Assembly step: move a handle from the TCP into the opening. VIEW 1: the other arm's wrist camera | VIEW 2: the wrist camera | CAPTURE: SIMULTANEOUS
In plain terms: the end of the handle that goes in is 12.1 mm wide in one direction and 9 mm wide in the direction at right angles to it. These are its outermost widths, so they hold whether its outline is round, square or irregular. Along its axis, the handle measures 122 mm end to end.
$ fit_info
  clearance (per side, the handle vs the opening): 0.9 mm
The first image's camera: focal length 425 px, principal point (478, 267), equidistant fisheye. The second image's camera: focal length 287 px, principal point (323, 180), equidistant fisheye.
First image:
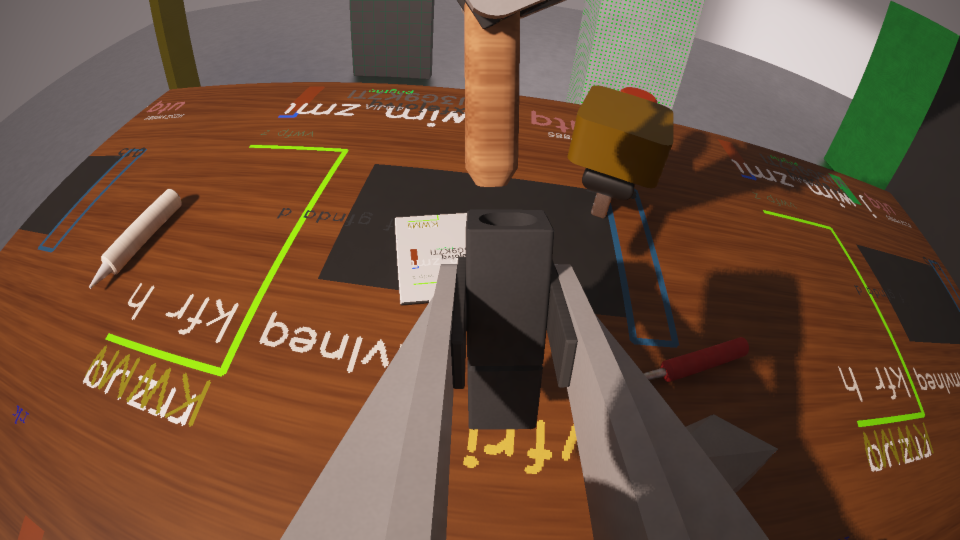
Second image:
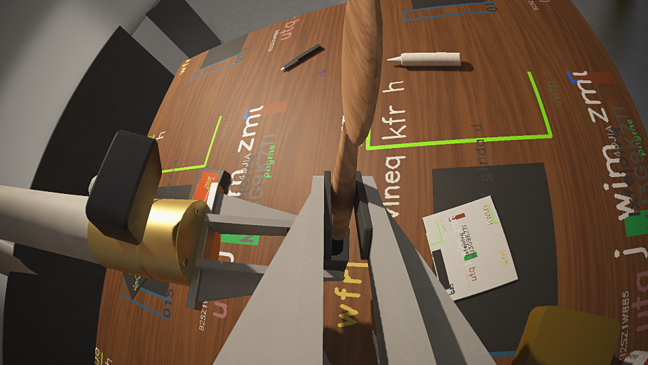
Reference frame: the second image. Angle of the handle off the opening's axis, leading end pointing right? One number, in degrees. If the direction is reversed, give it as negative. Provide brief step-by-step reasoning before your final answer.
Leading end at (337, 231)
50 mm back along its center line: (343, 185)
If it were straight, that would be at (343, 185)
The difference has a component of 0.0 px left
At about 2.82 px/mm, that's 0.0 / 2.82 = 0.0 mm
Its rear end leans asin(0.0 / 50) = 0° that way
Final answer: 0
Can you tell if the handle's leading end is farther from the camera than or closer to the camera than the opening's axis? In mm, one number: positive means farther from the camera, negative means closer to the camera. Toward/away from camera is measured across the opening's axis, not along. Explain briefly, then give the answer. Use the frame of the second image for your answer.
The second image: leading end at (337, 231), opening at (333, 243)
The first image: leading end at (491, 184), opening at (508, 218)
Let g be the gap along the axis, d the offset away from the second image's camera, and s the offset to the right in the second image
s ≈ 1.1 mm
In the second image it looks 6.1 mm out along the axis: 0.29 g + 0.96 d - 0.01 s = 6.1
In the first image it looks 7.9 mm out along the axis: 0.96 g + 0.29 s = 7.9
Solving: g = 7.9 mm, d = 4.0 mm
Final answer: 4.0
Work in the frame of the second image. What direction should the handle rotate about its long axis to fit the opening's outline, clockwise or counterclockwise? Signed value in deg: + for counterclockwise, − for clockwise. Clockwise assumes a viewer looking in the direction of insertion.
-8
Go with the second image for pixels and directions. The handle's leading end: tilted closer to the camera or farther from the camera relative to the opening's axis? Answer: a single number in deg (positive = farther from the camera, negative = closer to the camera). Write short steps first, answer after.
Leading end at (337, 231)
50 mm back along its center line: (343, 185)
If it were straight, that would be at (343, 185)
The difference has a component of 0.0 px farther from the camera
At about 2.48 px/mm, that's 0.0 / 2.48 = 0.0 mm
Its rear end leans asin(0.0 / 50) = 0° that way
Final answer: 0
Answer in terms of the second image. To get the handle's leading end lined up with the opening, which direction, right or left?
left
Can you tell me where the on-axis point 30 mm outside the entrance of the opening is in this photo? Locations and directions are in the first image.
(510, 88)
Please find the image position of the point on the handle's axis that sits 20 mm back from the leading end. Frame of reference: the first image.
(492, 97)
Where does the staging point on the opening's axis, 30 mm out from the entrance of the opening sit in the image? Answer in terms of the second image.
(336, 223)
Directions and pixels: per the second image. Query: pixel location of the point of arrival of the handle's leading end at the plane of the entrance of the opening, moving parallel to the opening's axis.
(336, 236)
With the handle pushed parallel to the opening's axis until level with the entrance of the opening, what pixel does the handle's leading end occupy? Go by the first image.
(491, 217)
